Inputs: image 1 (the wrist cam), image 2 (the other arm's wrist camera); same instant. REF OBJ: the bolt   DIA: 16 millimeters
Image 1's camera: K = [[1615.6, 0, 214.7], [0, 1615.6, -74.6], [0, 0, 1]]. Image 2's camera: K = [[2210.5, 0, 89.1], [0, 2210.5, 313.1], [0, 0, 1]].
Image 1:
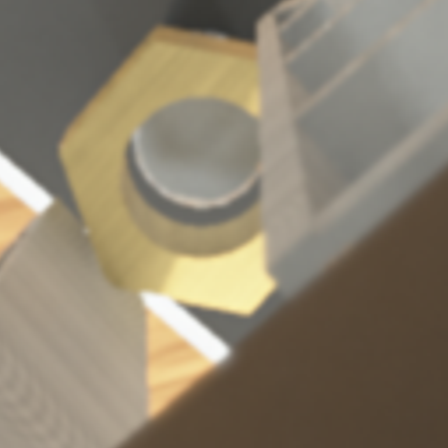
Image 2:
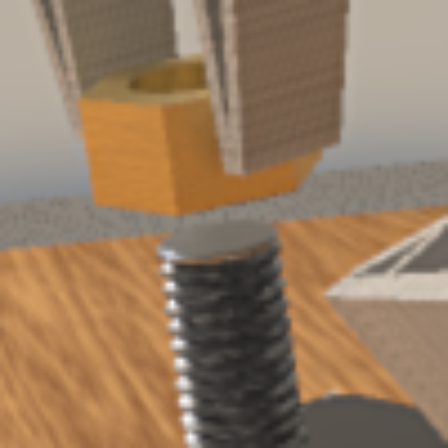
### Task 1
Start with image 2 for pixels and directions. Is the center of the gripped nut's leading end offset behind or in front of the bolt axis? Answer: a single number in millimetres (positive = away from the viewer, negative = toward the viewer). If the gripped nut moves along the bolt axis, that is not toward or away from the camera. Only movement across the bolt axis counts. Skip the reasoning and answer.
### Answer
0.0

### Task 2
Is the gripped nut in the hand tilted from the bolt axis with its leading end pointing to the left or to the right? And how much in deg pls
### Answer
0°
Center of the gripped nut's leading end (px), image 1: (201, 152)
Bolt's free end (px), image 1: (201, 140)
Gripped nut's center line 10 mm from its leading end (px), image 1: (201, 170)
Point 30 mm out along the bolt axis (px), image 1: (202, 198)
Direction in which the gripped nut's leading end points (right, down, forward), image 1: [-0.01, -0.05, 1.00]
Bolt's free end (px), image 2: (217, 237)
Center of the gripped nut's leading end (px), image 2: (209, 182)
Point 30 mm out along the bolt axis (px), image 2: (183, 1)
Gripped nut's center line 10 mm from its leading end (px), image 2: (198, 104)
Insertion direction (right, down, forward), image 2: [0.15, 0.94, 0.30]
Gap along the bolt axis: 7.2 mm
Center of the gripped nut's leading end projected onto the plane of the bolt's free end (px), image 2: (217, 237)
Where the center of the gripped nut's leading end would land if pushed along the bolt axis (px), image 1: (201, 139)
